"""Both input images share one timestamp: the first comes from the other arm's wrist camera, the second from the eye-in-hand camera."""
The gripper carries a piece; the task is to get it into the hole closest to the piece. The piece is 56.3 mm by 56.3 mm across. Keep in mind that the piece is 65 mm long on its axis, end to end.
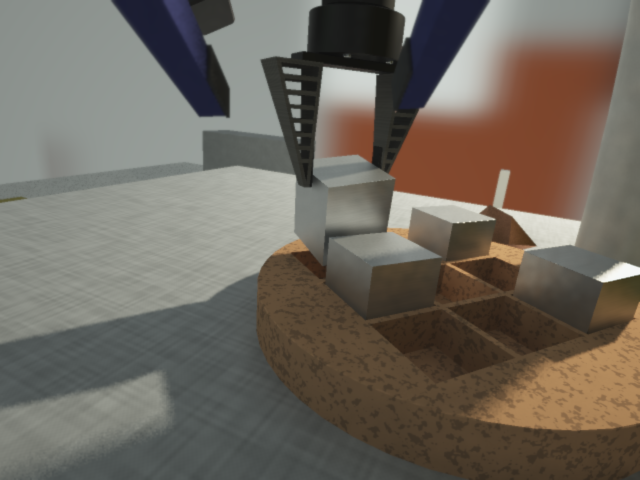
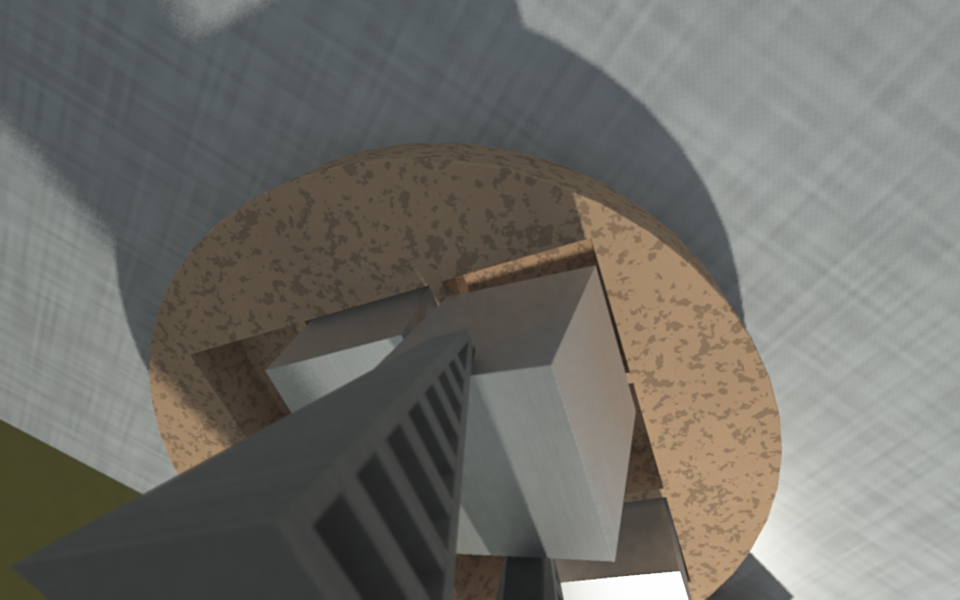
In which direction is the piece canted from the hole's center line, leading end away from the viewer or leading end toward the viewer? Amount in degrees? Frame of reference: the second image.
away, 2°

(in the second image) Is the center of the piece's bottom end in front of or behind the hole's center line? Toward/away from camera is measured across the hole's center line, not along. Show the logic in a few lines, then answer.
The second image: leading end at (539, 352), hole at (536, 327)
The first image: leading end at (337, 242), hole at (335, 261)
Let g be the gap along the axis, d the offset away from the second image's camera, and s the offset to the right in the second image
s ≈ 1.8 mm
In the second image it looks 8.9 mm out along the axis: 0.49 g + 0.87 d - 0.01 s = 8.9
In the first image it looks 16.2 mm out along the axis: 0.93 g + 0.06 d + 0.36 s = 16.2
Solving: g = 16.7 mm, d = 0.9 mm
Answer: behind

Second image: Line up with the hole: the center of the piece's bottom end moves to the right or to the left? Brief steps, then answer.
Leading end at (539, 352), hole at (536, 327)
Gap along the axis ≈ 16.6 mm
Pushed straight in, it lands at (541, 330)
Its miss has a component of 4.7 px to the right
Scale that way ≈ 2.55 px/mm
Offset = 4.7 / 2.55 = 1.8 mm
Answer: left

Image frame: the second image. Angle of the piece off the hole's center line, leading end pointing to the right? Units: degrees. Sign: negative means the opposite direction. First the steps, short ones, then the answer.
Leading end at (539, 352)
50 mm back along its center line: (496, 436)
If it were straight, that would be at (531, 447)
The difference has a component of 35.9 px to the left
At about 3.58 px/mm, that's 35.9 / 3.58 = 10.0 mm
Its back end leans asin(10.0 / 50) = 12° that way, so its leading end points to the right
Answer: +12

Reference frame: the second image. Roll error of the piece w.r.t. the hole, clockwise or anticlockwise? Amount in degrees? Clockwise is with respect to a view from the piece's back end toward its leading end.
0°
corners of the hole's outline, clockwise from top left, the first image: (289, 252), (347, 246), (383, 270), (319, 279)
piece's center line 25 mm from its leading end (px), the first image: (340, 216)
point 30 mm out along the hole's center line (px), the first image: (338, 227)
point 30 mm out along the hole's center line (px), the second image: (532, 370)
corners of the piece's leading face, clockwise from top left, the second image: (447, 296), (595, 265), (635, 410), (494, 422)
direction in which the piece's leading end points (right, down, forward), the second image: [0.35, -0.40, 0.85]
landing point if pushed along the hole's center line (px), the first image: (335, 260)

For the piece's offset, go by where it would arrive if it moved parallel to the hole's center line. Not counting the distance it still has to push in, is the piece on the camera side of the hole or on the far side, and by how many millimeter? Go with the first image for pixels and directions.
On the far side, 2.0 mm.
